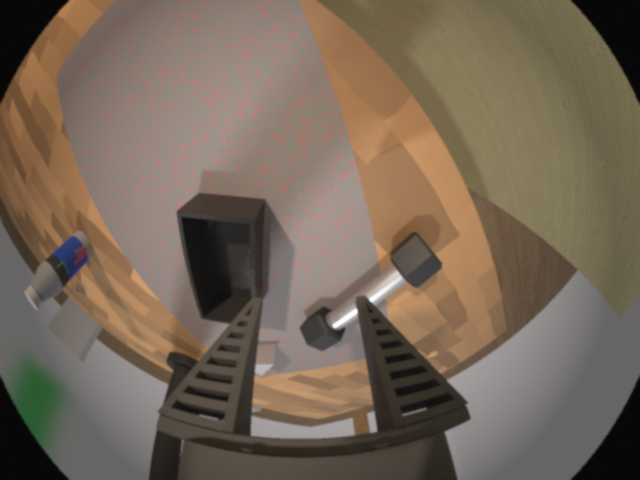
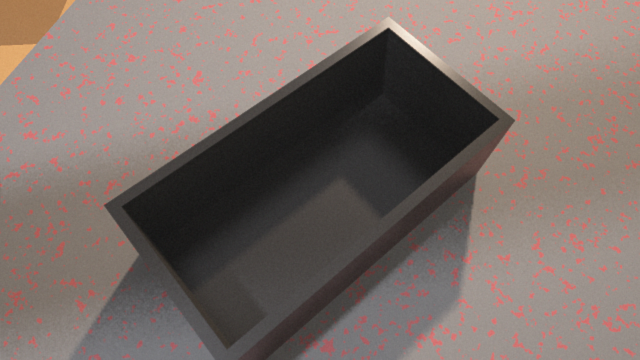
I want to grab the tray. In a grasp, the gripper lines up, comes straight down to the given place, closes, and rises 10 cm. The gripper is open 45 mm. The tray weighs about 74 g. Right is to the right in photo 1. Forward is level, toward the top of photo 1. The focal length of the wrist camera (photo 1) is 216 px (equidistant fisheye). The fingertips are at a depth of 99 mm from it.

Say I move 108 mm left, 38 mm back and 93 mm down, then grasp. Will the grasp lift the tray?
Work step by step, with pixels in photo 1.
Open fingertips: [183, 256] and [221, 257]
Their height above the table: 14 mm
Way in: clear.
The fingers overlap it by 28 mm from their tips.
Width at the pads: 5 mm
Once gripped, the pads press on it head-on.
Weight: about 74 g
Center of mass: [228, 263], 30 mm horizontally from the middle of where it's gripped
The pads can hold that.
Answer: Yes.

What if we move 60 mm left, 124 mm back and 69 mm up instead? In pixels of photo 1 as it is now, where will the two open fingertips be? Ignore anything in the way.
[217, 451] and [269, 459]

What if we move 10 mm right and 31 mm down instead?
[287, 262] and [363, 260]

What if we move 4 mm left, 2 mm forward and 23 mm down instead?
[261, 268] and [342, 267]

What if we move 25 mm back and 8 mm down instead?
[271, 320] and [348, 318]

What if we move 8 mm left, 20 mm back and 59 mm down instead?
[268, 262] and [328, 261]

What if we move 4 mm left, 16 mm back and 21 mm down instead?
[265, 293] and [339, 292]

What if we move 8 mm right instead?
[278, 301] and [371, 298]
